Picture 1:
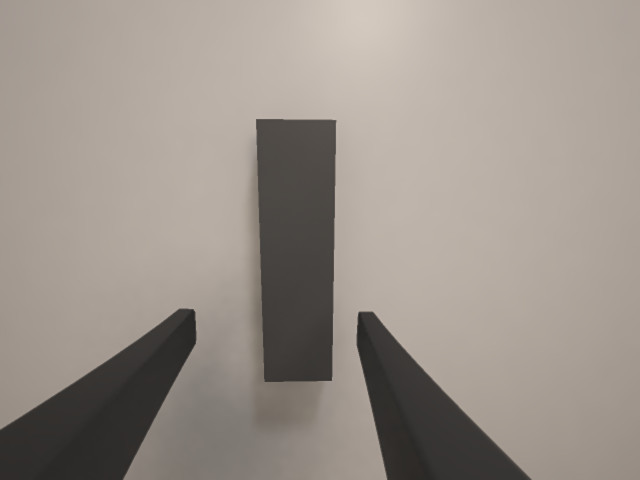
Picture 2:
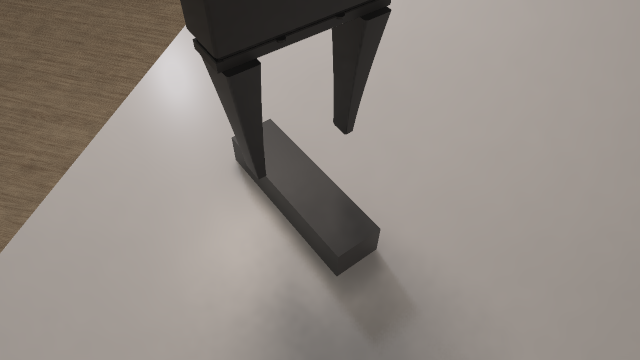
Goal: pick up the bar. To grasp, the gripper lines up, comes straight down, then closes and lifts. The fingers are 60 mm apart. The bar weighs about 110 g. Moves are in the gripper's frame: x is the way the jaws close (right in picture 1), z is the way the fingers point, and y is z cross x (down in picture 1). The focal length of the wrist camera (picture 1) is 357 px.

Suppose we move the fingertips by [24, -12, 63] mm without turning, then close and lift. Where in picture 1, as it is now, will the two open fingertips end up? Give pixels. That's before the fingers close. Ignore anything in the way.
[276, 252] and [386, 254]

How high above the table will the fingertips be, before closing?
9 mm

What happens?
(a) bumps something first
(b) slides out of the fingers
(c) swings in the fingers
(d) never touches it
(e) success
a
